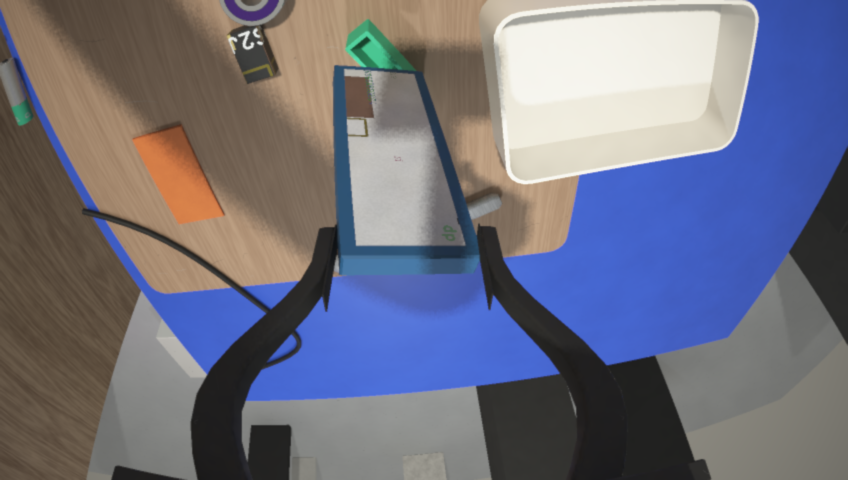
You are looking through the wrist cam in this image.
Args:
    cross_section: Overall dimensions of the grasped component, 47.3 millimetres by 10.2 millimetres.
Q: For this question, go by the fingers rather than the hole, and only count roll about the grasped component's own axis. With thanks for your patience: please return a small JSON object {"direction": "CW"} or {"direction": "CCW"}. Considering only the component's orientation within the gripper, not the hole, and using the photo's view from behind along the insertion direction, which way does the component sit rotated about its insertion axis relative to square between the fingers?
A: {"direction": "CW"}
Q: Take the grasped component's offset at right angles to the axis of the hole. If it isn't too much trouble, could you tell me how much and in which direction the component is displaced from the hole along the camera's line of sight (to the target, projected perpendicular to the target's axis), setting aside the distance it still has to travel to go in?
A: 3.1 mm toward the camera
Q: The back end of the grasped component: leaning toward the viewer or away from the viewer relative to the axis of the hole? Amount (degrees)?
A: 5.5 deg away
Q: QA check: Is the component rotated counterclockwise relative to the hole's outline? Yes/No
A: Yes
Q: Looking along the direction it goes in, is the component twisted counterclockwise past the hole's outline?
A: Yes.
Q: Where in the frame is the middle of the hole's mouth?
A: (387, 73)
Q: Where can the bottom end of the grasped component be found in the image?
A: (377, 75)
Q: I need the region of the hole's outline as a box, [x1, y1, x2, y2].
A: [350, 36, 422, 108]
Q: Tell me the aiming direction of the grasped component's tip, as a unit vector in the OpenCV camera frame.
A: [-0.16, -0.76, 0.63]
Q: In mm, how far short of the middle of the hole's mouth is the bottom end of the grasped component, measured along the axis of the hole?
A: 9.2 mm
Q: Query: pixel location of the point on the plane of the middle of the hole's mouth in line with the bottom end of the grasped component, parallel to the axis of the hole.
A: (377, 68)
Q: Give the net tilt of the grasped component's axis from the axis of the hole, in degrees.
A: 7.1
